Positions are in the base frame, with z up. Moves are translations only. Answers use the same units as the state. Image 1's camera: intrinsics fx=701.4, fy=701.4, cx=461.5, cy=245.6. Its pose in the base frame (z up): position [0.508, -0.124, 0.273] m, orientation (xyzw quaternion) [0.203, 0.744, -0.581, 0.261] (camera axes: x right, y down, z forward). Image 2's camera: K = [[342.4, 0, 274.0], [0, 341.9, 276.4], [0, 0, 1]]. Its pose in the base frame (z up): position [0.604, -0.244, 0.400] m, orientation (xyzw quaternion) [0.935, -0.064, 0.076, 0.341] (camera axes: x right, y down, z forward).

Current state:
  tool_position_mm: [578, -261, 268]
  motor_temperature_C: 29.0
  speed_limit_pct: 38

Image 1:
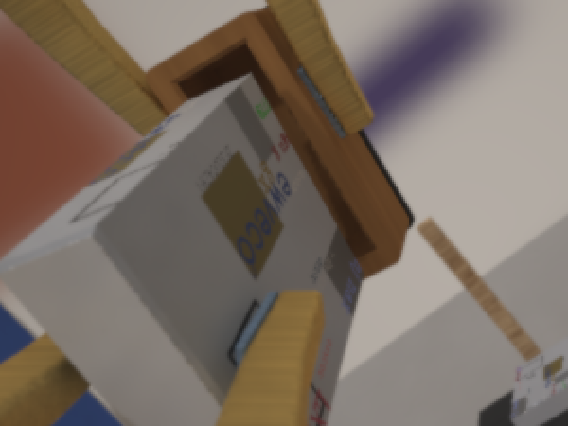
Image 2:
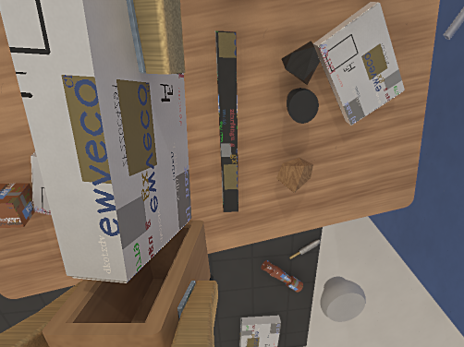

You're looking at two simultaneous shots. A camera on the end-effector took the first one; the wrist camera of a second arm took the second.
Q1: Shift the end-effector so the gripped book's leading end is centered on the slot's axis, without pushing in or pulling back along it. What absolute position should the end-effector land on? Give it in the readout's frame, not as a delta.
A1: [577, -260, 272]
